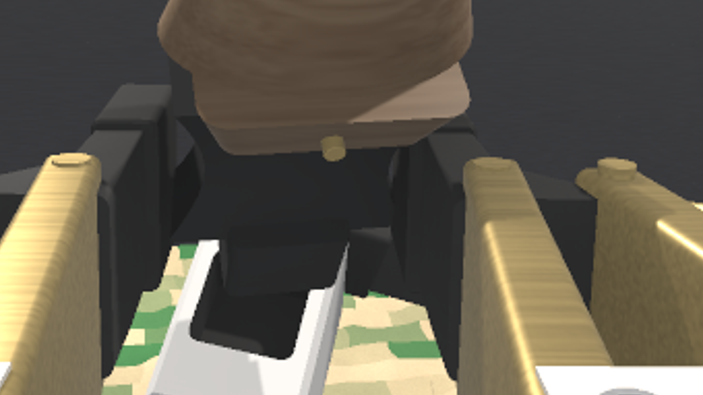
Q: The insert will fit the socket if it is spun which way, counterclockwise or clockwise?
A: clockwise
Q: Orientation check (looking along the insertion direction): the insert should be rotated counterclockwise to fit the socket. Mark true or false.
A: False
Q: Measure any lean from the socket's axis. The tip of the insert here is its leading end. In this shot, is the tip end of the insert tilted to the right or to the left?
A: It's tilted to the left.
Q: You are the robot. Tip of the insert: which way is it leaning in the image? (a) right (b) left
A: b
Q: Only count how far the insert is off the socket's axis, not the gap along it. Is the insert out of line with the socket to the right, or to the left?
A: right
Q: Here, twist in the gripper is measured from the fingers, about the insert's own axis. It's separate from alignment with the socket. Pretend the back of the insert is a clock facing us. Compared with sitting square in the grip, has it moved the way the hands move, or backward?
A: It has moved backward, 10°.
